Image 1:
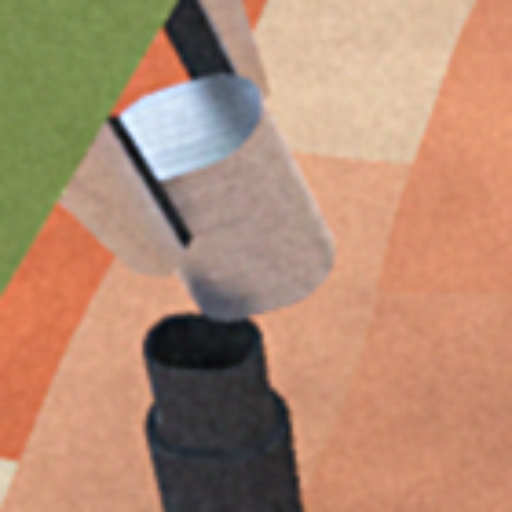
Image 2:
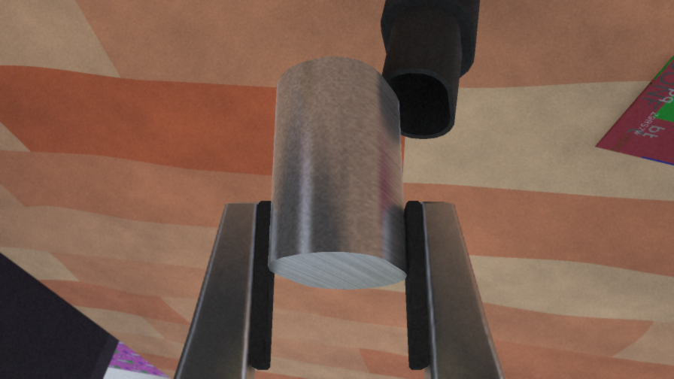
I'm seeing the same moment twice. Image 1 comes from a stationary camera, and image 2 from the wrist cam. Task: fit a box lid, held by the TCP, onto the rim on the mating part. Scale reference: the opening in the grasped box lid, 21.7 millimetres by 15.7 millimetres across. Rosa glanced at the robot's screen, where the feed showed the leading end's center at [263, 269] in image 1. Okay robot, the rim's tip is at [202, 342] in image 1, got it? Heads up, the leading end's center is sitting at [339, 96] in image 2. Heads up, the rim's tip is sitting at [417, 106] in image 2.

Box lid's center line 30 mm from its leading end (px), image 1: [195, 149]
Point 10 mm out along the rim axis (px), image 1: [194, 299]
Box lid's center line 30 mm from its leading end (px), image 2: [339, 245]
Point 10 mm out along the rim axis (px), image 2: [411, 144]
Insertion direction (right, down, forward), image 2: [0.20, -0.82, 0.54]
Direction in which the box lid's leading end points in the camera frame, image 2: [0.00, -0.93, 0.37]
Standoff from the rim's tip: 5.0 mm
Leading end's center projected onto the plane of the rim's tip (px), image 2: [344, 77]
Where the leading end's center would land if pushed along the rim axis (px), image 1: [266, 290]
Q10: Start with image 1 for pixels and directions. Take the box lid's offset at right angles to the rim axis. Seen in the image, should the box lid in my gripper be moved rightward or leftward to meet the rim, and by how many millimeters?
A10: Leftward, 12.2 mm
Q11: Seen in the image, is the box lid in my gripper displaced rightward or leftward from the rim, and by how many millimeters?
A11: Rightward, 12.2 mm
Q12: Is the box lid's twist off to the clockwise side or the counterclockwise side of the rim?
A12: counterclockwise
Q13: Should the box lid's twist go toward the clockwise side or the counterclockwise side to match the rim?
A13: clockwise
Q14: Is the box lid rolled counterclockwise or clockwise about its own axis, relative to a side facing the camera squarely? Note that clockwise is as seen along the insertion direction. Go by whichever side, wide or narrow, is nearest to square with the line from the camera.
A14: Clockwise
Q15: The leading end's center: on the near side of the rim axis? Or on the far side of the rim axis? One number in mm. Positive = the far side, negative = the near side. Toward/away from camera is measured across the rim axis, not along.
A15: 10.2
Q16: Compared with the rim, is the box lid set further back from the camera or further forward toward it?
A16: Further back
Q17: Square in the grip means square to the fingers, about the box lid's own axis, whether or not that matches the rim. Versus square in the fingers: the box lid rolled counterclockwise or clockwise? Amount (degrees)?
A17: Counterclockwise, 27°
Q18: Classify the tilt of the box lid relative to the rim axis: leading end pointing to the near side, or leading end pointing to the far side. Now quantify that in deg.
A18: Far side, 4°
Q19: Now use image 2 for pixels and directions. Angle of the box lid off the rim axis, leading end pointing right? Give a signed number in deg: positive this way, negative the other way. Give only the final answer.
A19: -12
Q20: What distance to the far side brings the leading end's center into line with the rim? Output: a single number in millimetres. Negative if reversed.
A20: 3.7
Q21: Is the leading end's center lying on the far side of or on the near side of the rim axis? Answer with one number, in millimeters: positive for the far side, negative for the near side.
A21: -3.7
